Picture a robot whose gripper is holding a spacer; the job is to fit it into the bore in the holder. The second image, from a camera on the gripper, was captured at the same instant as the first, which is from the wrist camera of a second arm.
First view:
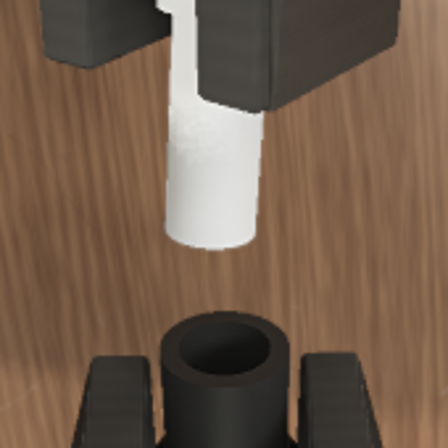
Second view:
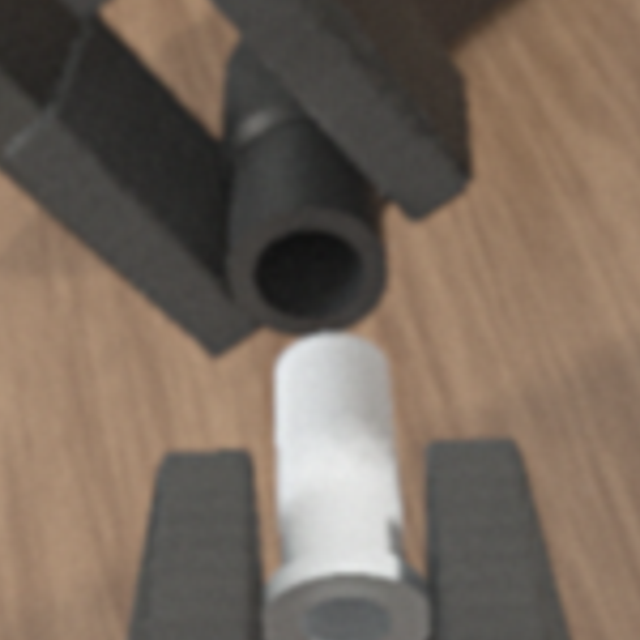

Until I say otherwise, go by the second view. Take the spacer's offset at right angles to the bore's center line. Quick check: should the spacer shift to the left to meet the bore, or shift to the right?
It should shift to the left.

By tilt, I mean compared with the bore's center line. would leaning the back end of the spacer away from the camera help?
no

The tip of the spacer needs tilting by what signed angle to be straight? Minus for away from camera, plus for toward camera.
-7°

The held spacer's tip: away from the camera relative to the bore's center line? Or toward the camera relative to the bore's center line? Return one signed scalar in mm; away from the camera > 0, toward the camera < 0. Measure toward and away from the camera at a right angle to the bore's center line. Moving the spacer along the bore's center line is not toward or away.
0.2

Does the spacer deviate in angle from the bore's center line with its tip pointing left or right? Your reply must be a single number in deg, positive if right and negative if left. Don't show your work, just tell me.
-1
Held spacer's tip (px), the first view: (210, 230)
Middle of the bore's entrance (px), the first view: (224, 347)
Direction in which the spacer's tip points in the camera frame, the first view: [-0.06, 0.88, 0.47]
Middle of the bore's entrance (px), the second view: (309, 275)
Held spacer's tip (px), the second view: (333, 374)
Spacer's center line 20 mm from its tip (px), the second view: (343, 573)
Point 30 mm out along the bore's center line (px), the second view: (315, 515)
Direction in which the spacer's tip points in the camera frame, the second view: [-0.06, -0.72, 0.69]
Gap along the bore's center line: 13.5 mm
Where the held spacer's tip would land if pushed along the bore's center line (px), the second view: (329, 276)
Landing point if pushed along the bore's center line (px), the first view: (212, 341)

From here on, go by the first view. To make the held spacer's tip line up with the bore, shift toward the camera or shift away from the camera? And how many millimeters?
Toward, 1.2 mm

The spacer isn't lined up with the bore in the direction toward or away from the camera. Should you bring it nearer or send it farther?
Nearer

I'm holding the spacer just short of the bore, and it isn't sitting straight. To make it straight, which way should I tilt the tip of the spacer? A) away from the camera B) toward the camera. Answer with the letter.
A

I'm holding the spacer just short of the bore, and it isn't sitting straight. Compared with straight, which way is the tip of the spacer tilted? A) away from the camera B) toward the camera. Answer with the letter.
B
